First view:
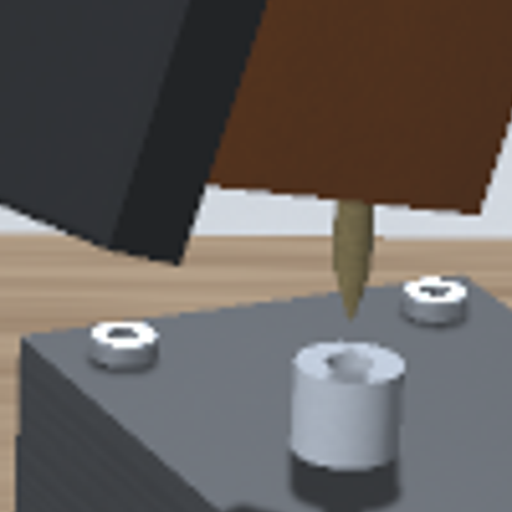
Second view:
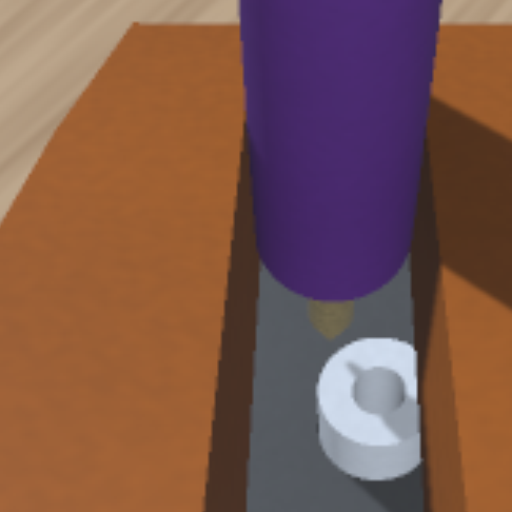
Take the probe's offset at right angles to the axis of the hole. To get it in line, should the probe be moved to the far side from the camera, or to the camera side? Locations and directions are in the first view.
To the camera side, 4.2 mm.
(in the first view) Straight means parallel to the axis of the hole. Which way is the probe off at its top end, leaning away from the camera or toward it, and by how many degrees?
Toward the camera, 3.1°
